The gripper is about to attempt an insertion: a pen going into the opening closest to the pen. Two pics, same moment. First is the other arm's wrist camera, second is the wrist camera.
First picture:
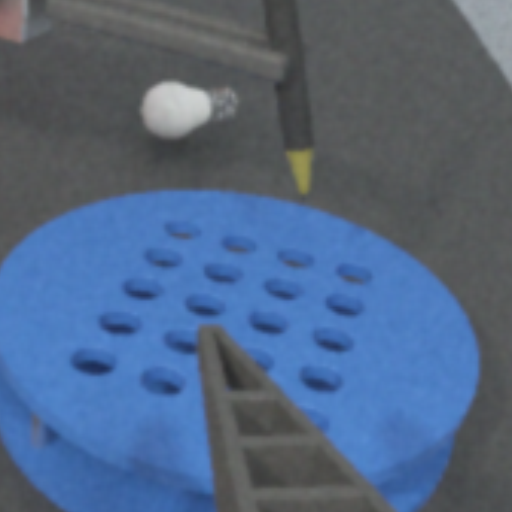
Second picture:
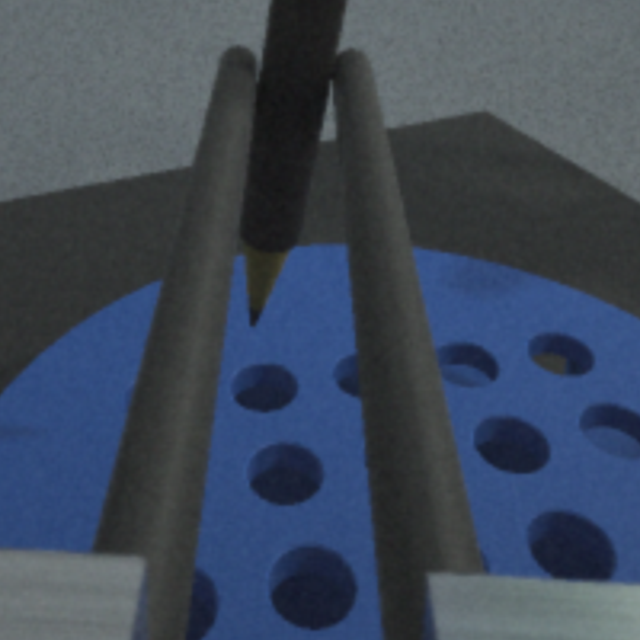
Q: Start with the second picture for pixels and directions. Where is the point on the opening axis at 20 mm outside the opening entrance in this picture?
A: (285, 375)
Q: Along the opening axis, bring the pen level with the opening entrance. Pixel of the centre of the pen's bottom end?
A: (251, 468)
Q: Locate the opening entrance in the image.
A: (284, 471)
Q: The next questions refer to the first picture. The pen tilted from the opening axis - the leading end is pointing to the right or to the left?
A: Right
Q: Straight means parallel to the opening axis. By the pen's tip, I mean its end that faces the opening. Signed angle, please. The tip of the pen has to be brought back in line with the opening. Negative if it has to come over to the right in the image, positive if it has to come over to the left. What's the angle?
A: 15.0°
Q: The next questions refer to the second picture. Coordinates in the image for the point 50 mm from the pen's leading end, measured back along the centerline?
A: (293, 86)
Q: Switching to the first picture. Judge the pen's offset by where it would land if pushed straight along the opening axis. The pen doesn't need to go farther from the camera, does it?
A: No, it doesn't.
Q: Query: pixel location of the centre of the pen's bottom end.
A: (305, 205)
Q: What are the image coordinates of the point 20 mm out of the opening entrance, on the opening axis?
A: (293, 237)
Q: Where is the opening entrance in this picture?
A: (283, 287)
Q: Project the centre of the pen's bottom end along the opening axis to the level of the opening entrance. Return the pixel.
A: (291, 280)
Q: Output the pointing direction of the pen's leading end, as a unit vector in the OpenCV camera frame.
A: [0.21, 0.82, 0.53]
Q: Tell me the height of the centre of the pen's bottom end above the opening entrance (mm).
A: 29.5 mm
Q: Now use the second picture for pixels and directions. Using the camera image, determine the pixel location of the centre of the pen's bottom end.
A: (252, 324)
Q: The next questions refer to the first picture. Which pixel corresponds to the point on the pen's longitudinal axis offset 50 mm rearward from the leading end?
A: (288, 63)
